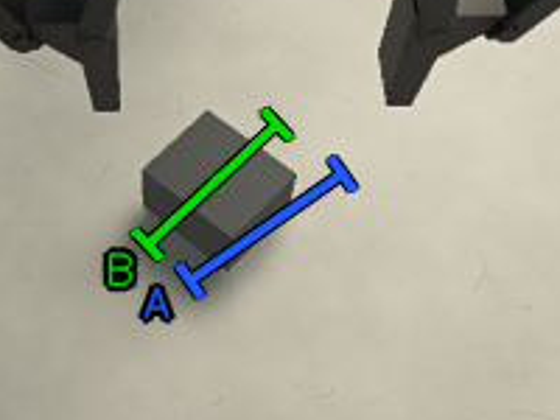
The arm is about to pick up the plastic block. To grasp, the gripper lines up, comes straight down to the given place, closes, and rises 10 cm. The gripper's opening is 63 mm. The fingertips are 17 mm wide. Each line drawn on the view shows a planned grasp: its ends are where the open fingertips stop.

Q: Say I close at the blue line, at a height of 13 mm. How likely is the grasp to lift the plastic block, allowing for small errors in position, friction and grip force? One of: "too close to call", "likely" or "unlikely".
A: likely
